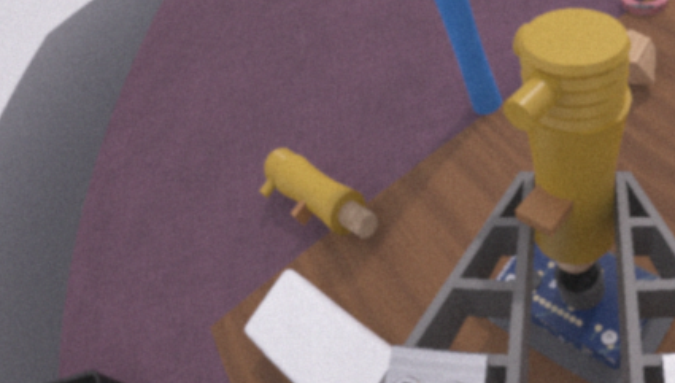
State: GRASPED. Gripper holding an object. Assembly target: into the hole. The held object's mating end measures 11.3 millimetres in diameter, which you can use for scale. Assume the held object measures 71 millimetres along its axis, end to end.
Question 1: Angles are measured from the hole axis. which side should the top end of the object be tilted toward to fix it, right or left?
left
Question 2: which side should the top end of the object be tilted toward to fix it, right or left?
left
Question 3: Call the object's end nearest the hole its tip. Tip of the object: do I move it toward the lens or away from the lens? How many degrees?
Away from the lens, 6°
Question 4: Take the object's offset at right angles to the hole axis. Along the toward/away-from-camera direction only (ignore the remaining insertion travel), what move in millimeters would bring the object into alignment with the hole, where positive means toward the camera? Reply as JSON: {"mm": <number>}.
{"mm": 2}
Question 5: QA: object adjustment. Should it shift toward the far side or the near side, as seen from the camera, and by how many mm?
Near side, 2 mm
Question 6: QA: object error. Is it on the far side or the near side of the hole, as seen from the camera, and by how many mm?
Far side, 2 mm
